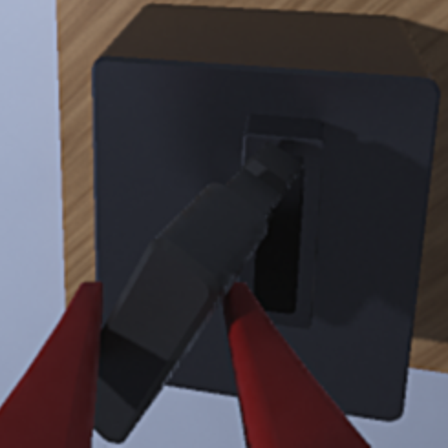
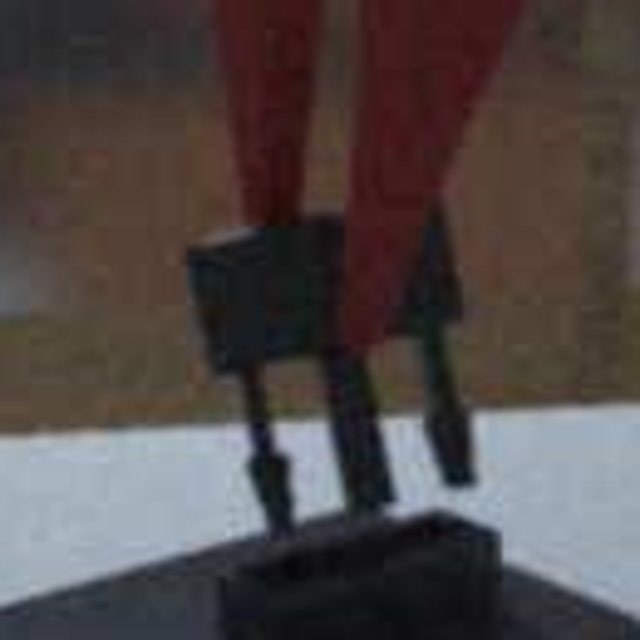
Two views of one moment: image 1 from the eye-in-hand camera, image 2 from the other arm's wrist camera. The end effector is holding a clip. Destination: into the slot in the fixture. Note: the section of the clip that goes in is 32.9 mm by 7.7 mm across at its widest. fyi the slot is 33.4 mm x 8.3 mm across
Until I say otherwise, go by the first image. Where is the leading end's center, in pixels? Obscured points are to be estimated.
[248, 212]

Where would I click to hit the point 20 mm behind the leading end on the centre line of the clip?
[201, 269]

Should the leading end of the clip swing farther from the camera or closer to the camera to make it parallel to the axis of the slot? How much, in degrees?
1° farther

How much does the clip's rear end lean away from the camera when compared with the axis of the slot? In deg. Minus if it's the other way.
1

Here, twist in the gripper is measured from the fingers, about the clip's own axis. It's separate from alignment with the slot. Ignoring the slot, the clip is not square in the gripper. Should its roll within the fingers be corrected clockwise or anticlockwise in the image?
Anticlockwise

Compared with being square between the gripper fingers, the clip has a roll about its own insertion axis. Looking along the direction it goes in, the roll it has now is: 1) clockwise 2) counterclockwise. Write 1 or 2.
1

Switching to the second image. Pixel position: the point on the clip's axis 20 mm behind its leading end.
[341, 371]

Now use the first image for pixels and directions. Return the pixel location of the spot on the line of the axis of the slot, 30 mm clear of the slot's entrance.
[272, 344]

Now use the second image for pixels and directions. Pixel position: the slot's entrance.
[363, 550]

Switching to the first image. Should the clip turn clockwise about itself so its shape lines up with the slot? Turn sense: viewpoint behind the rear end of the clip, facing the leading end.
no

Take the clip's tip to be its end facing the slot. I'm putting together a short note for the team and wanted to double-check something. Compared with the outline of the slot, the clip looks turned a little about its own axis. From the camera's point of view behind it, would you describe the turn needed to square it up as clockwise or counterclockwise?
Counterclockwise

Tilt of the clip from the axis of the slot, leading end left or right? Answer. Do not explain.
right

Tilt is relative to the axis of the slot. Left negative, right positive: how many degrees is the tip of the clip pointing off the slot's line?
18°

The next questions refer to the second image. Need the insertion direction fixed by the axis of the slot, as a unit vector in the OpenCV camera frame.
[0.05, 0.93, 0.36]

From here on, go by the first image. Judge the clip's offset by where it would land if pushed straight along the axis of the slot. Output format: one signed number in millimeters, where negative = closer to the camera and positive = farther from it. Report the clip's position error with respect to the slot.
-6

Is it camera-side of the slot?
Yes.

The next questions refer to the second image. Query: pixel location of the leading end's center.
[372, 509]

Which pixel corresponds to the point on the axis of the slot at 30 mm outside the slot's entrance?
[356, 334]

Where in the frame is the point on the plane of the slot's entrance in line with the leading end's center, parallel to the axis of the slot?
[372, 529]

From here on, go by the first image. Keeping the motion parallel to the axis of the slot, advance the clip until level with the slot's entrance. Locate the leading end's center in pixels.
[250, 203]

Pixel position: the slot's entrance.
[278, 235]
